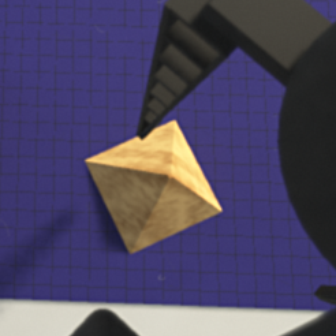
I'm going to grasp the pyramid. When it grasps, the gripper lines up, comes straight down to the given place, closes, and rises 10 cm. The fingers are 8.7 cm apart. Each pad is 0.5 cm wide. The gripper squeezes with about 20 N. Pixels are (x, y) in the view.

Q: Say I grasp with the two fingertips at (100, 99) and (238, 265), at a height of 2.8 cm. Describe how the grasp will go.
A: It slips out of the fingers as they lift.
